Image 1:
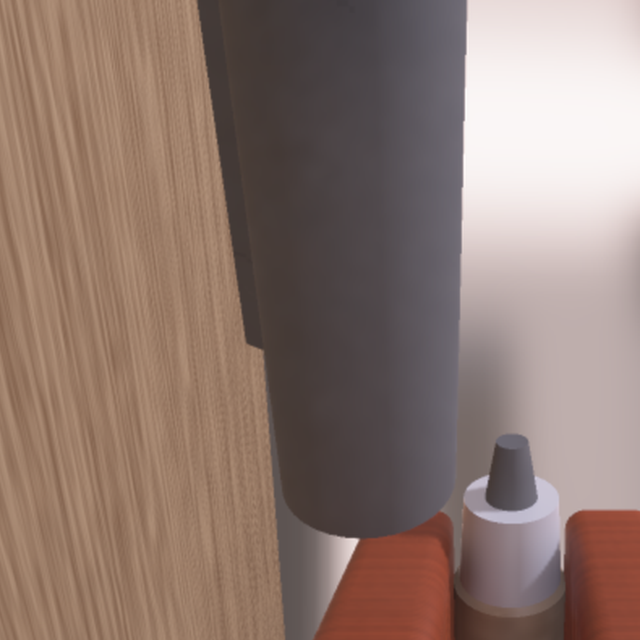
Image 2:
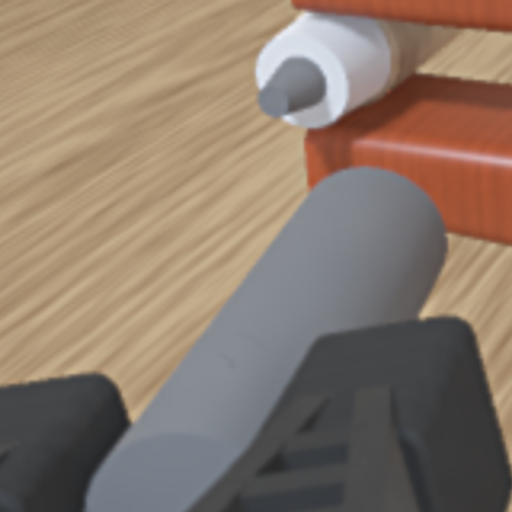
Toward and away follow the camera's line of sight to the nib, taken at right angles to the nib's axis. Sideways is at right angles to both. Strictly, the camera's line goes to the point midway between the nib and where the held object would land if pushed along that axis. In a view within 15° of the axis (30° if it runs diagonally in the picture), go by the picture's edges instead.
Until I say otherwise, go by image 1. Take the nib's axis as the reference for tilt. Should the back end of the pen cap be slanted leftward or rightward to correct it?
It should be slanted leftward.
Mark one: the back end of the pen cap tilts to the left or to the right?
right
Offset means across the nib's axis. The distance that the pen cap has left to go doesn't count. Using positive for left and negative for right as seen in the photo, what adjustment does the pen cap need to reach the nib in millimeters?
-11.5 mm
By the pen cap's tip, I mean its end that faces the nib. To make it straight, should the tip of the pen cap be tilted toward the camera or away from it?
The tip should be tilted 11° toward the camera.
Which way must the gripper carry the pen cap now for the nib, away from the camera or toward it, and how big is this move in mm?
Away from the camera, 7.9 mm.
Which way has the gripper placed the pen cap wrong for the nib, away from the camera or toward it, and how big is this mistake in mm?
Toward the camera, 7.9 mm.
